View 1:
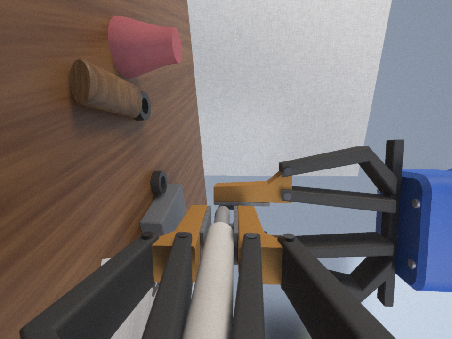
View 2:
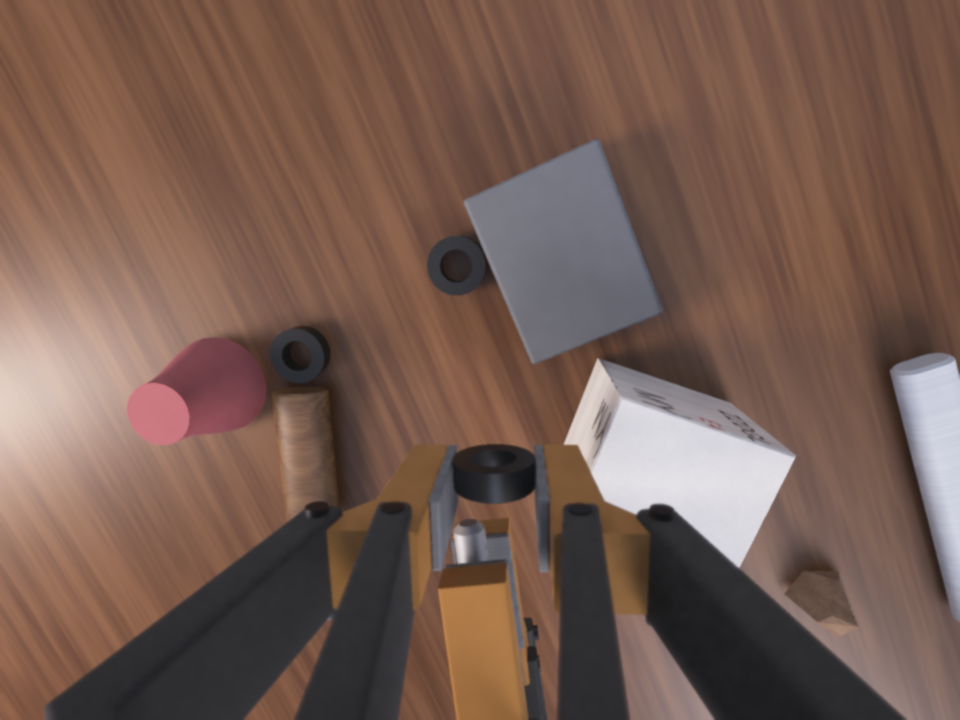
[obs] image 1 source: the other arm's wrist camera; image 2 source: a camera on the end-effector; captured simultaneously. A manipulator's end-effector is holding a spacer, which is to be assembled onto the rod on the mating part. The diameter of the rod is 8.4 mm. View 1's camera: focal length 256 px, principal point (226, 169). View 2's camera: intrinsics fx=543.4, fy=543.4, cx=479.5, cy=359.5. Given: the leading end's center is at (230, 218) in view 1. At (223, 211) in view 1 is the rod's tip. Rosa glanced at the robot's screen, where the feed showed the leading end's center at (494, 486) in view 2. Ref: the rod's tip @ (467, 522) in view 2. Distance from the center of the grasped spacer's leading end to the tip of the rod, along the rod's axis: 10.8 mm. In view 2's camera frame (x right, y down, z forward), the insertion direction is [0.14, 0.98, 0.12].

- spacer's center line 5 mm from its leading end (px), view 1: (230, 216)
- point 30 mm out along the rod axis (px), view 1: (224, 196)
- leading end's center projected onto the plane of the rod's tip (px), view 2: (499, 526)
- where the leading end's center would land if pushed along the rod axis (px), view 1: (229, 225)
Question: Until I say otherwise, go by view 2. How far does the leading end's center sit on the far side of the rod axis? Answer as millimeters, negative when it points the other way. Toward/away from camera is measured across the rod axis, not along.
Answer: -5
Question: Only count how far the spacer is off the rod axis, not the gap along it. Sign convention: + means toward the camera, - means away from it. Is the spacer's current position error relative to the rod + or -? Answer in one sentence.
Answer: The error is +.
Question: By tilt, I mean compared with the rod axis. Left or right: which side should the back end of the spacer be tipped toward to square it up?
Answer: Left
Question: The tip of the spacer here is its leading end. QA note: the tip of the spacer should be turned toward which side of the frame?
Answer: Right
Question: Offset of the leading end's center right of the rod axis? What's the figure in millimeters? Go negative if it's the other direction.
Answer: 8
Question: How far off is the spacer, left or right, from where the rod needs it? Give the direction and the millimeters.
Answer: 8 mm right
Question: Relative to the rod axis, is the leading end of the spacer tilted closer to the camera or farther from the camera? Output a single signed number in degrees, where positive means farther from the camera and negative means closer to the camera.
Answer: 4
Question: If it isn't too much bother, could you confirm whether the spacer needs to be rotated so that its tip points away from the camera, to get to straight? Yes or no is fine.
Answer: No
